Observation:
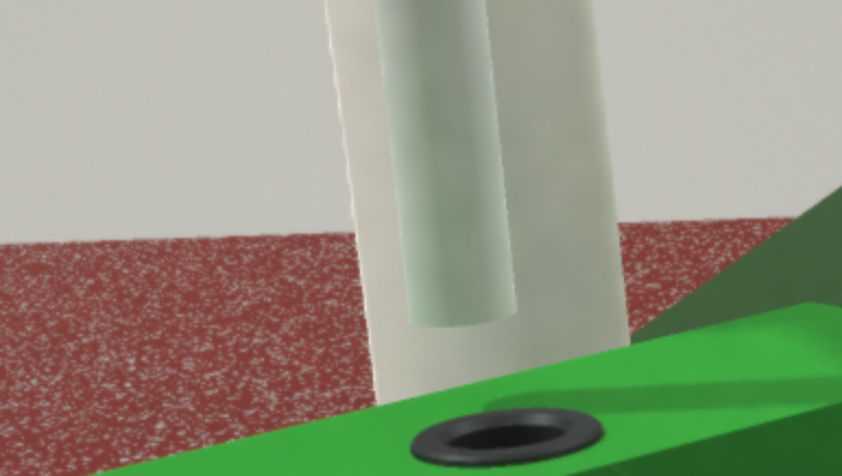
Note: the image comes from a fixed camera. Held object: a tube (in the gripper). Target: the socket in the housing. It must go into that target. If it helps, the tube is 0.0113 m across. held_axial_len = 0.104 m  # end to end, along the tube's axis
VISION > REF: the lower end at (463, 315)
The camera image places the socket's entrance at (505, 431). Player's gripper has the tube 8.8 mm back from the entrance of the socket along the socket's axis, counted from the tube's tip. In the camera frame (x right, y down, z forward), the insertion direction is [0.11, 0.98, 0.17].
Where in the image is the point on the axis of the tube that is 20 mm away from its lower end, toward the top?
(443, 126)
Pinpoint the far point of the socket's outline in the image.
(503, 417)
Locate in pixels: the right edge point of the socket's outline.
(565, 425)
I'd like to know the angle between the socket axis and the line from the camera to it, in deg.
76 degrees
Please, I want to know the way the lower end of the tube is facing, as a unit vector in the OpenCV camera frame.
[0.11, 0.98, 0.17]
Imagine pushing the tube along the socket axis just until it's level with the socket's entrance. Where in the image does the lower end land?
(471, 397)
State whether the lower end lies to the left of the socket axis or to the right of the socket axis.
Left
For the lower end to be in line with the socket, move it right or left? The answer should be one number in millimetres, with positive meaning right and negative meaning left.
3.1
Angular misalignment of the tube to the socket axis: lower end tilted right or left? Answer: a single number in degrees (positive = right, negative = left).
0
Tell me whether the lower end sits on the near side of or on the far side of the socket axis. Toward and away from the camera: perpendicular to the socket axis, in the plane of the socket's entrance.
Far side
